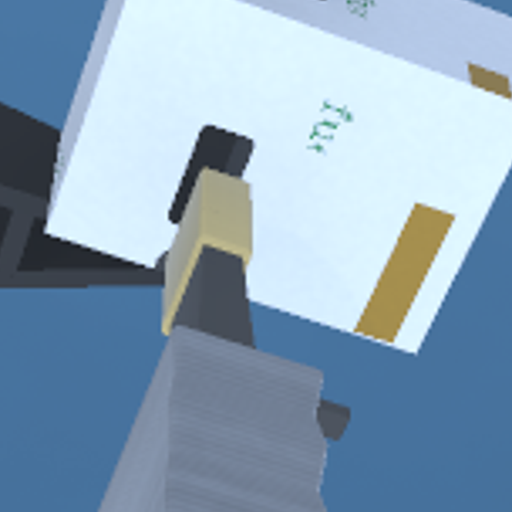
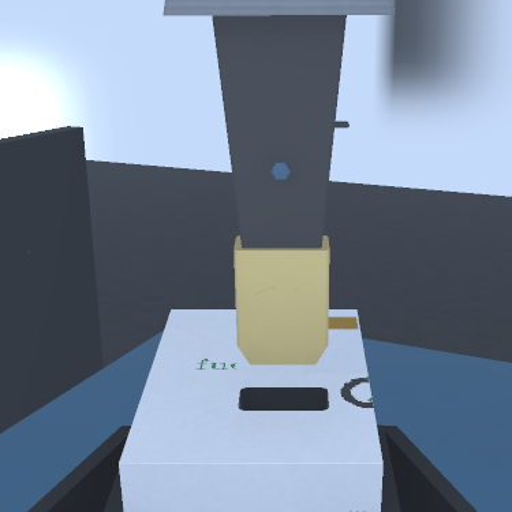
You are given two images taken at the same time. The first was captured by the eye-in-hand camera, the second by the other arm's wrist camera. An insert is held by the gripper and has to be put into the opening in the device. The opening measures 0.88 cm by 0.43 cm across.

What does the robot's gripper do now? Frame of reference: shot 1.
It's lined up and straight, so guide it straight in.

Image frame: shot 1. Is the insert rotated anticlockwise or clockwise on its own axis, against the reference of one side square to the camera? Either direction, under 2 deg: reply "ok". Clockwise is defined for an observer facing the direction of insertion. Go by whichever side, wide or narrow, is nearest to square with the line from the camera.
Clockwise
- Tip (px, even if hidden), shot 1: [208, 210]
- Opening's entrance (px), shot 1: [210, 181]
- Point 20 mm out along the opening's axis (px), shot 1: [205, 322]
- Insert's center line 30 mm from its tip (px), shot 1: [201, 447]
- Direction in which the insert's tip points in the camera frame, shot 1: [0.00, -0.64, 0.77]
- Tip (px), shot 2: [283, 357]
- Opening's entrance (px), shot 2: [283, 398]
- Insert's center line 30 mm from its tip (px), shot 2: [279, 29]
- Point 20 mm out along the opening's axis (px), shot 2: [282, 202]
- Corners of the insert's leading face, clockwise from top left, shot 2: [250, 350], [315, 350], [316, 364], [249, 365]
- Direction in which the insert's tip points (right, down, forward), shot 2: [0.00, 0.92, 0.39]
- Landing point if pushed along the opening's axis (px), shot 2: [283, 399]
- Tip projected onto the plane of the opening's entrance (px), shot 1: [209, 180]

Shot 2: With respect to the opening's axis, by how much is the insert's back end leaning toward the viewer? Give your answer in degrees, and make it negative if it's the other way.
0
